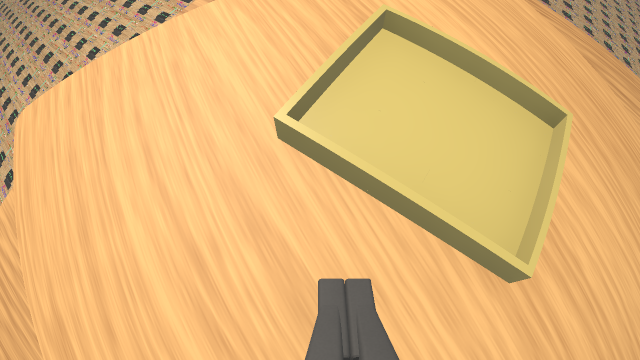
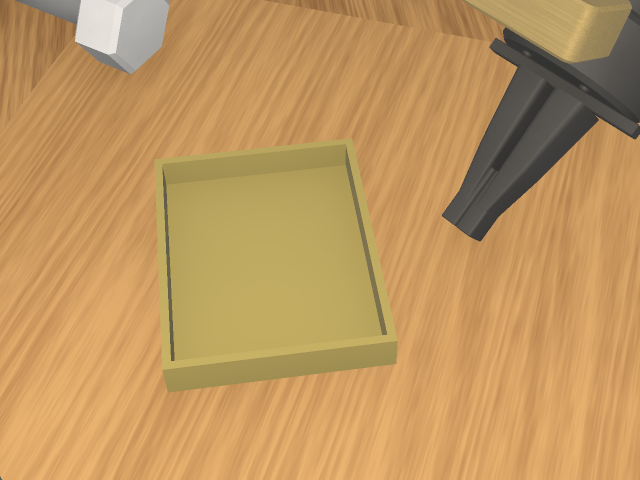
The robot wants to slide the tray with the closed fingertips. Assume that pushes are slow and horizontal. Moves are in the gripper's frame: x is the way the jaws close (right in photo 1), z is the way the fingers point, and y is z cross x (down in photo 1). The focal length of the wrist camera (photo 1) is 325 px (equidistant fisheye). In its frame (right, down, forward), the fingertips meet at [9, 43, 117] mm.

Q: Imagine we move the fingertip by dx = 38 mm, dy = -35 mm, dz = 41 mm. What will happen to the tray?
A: It slides along with almost no turn.

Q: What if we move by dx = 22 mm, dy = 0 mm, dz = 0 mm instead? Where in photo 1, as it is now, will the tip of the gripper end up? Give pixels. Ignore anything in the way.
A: [400, 291]

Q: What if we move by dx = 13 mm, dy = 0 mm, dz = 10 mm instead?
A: [375, 274]
